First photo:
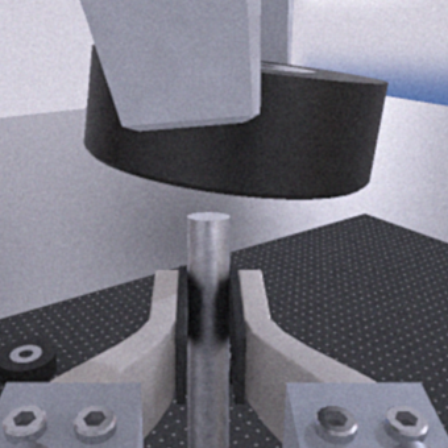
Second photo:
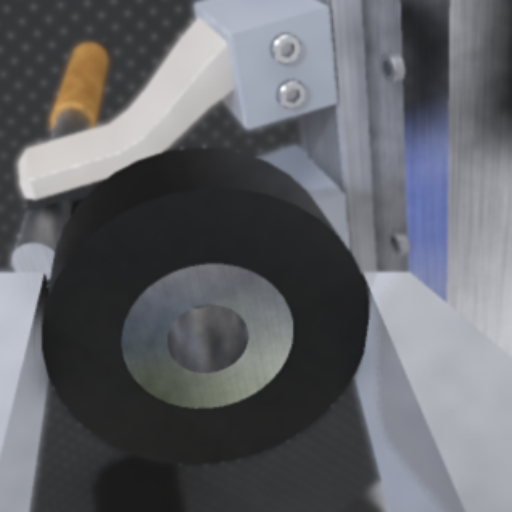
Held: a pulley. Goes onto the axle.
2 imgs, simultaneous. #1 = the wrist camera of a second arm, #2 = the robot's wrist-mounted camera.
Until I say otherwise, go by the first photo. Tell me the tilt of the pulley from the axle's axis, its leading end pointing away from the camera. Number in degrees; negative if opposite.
5

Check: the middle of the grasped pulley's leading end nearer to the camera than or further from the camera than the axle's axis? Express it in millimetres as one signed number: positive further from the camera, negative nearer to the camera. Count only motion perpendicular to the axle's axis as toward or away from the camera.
-26.0

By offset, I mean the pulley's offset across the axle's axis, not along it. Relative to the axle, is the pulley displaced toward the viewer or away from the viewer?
Toward the viewer

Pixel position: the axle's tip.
(208, 216)

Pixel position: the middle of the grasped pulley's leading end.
(225, 161)

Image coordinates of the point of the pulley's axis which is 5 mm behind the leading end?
(230, 126)

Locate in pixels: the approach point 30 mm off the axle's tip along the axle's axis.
(208, 51)

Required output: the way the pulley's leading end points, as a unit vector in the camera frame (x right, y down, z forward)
[-0.12, 0.97, 0.22]

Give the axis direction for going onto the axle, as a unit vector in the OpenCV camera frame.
[0.00, 0.99, 0.12]

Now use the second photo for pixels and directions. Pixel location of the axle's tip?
(35, 262)

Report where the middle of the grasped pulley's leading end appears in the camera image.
(194, 278)

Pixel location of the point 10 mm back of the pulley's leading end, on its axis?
(203, 321)

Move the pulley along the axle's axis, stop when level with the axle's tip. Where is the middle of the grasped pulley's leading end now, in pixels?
(190, 225)

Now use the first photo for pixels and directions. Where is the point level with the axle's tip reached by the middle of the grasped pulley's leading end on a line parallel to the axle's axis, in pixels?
(225, 251)

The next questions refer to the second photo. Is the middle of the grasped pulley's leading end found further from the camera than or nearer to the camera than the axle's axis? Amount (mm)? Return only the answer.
10.5 mm nearer
